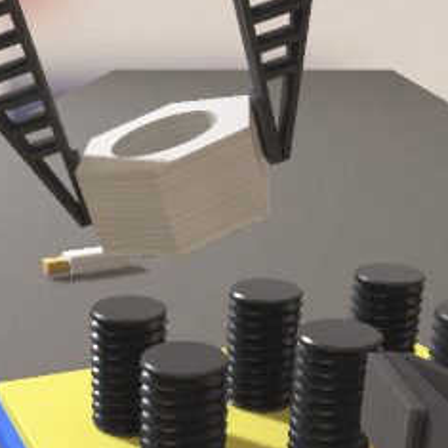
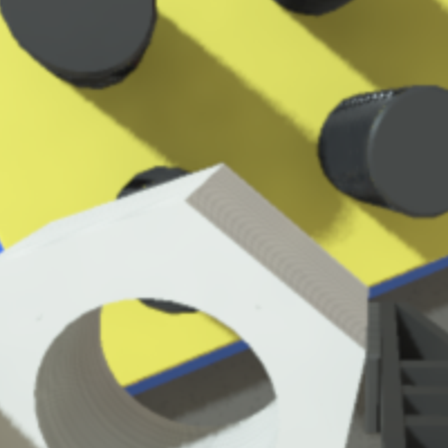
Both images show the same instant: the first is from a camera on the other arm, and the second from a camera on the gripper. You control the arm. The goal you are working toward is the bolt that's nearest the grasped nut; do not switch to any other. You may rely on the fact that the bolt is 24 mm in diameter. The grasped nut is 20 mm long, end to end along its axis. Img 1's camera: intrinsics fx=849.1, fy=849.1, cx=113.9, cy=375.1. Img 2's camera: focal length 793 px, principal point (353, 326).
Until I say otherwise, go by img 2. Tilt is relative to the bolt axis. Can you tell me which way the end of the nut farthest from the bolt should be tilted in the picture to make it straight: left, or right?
Right
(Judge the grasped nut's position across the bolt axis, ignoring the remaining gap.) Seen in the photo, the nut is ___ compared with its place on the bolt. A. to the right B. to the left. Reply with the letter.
B
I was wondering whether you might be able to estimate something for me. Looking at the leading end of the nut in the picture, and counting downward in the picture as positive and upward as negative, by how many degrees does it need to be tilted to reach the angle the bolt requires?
+7°
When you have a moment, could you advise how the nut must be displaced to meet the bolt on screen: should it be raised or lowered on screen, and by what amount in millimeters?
Raised, 6.0 mm
